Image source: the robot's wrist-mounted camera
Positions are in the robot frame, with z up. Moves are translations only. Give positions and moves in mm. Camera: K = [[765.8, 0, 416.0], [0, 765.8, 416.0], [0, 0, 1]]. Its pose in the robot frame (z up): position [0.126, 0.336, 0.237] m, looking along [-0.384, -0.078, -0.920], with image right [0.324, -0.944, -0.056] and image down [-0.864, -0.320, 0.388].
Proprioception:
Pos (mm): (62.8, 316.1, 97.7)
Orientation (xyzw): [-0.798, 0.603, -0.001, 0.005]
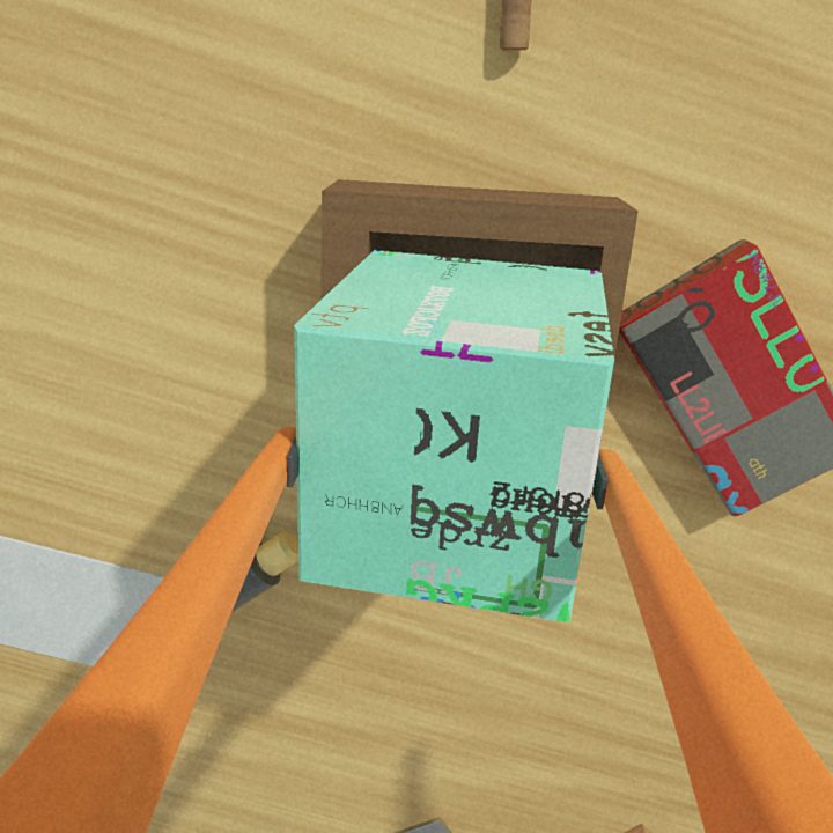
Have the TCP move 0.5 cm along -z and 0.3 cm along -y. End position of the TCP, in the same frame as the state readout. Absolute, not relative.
(62.8, 313.1, 92.7)
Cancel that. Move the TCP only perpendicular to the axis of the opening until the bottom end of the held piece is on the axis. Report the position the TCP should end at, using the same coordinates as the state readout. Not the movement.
(60.6, 314.9, 97.7)
